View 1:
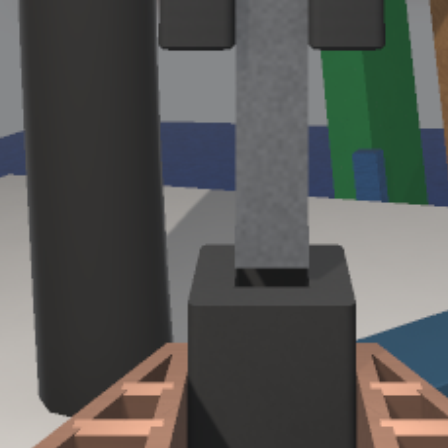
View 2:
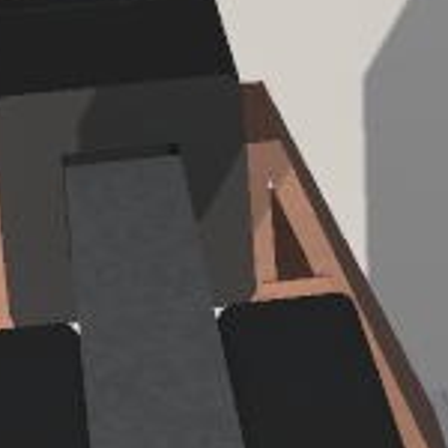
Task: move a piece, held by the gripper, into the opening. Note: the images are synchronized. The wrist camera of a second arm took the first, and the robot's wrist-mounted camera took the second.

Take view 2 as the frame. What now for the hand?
It's lined up and straight, so guide it straight in.
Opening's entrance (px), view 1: (271, 272)
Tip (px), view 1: (271, 254)
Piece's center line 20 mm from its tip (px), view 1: (271, 101)
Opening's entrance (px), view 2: (124, 202)
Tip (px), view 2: (126, 214)
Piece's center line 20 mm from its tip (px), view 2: (144, 328)
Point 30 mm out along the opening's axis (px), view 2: (151, 378)
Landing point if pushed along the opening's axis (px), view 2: (124, 202)
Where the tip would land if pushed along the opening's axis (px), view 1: (271, 272)
